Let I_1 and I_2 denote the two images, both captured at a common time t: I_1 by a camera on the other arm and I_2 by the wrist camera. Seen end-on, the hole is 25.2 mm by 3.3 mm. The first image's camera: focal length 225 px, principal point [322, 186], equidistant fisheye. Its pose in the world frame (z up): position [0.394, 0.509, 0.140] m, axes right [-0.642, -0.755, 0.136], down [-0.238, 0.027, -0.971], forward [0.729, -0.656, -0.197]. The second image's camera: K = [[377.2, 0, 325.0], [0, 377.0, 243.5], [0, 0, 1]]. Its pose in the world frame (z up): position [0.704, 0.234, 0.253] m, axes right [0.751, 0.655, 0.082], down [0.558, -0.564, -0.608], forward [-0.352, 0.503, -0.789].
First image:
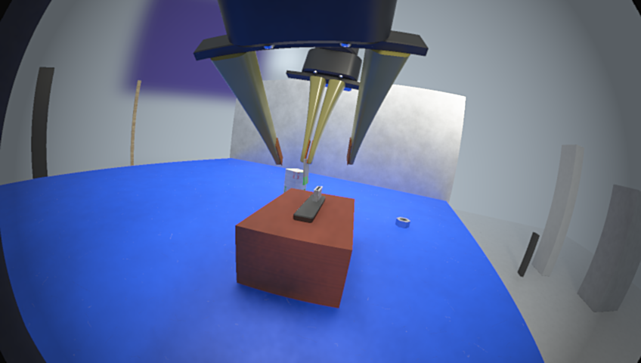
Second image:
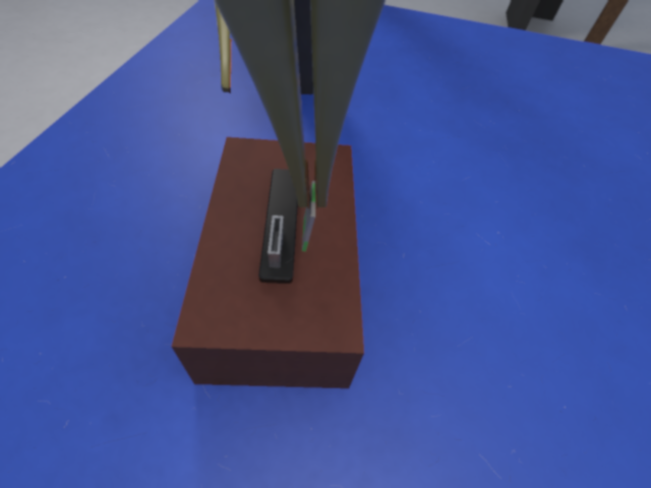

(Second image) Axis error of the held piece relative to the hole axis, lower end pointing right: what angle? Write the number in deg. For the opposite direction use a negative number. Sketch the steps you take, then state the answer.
Lower end at [304, 234]
30 mm back along its center line: [313, 200]
If it were straight, that would be at [306, 197]
The difference has a component of 6.1 px right
At about 1.95 px/mm, that's 6.1 / 1.95 = 3.1 mm
Its rear end leans asin(3.1 / 30) = 6° that way, so its lower end points left
=> -6
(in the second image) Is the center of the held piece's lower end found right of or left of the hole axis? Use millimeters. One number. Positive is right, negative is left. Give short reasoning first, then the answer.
Lower end at [304, 234], hole at [275, 234]
Gap along the axis ≈ 2.2 mm
Pushed straight in, it lands at [304, 236]
Its miss has a component of 28.7 px right
Scale that way ≈ 1.73 px/mm
Offset = 28.7 / 1.73 = 16.6 mm
=> +16.6
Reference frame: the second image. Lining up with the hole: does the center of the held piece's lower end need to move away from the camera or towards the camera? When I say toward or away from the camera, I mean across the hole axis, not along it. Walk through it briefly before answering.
The second image: lower end at [304, 234], hole at [275, 234]
The first image: lower end at [305, 184], hole at [318, 188]
Let g be the gap along the axis, d the offset away from the second image's camera, and s the offset to the right in the second image
s ≈ 16.6 mm
In the second image it looks -0.5 mm out along the axis: 0.63 g + 0.78 d - 0.05 s = -0.5
In the first image it looks 2.8 mm out along the axis: 0.98 g - 0.21 d + 0.02 s = 2.8
Solving: g = 2.2 mm, d = -1.4 mm
=> away
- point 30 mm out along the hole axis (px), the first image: [321, 164]
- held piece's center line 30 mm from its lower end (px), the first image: [306, 160]
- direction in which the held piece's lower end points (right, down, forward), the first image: [-0.04, 0.99, 0.13]
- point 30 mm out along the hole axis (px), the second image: [274, 197]
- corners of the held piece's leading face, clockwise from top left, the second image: [303, 217], [307, 218], [305, 251], [301, 251]
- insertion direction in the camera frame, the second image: [-0.08, 0.61, 0.79]
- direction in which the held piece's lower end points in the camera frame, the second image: [-0.19, 0.55, 0.81]
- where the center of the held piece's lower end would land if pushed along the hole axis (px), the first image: [305, 185]
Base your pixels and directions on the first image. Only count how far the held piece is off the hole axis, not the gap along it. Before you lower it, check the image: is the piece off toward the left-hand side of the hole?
Yes
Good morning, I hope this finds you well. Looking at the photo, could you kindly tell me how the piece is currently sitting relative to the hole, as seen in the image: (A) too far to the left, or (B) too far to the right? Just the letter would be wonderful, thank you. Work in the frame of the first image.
A
